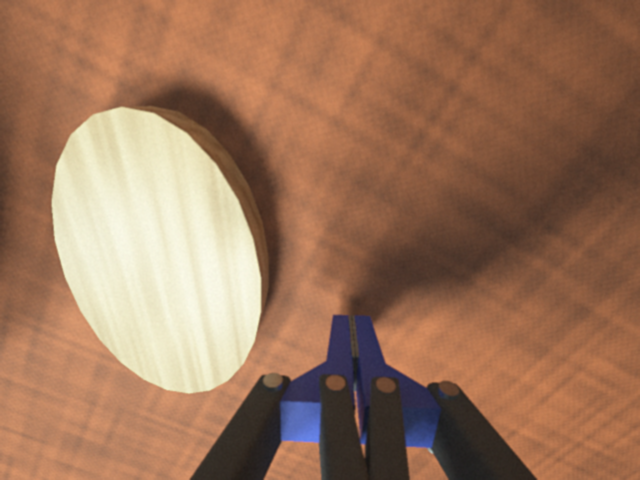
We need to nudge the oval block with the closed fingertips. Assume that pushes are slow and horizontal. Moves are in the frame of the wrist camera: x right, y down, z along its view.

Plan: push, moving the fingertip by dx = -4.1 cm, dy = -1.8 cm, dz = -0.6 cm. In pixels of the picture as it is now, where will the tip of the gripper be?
(223, 281)

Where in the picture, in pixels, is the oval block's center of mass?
(172, 266)

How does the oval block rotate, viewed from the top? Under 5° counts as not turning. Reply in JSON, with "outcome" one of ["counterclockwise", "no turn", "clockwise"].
{"outcome": "no turn"}

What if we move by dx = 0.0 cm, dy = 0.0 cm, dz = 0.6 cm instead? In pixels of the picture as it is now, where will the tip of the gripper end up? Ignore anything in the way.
(348, 327)

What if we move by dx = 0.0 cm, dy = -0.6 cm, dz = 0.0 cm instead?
(350, 314)
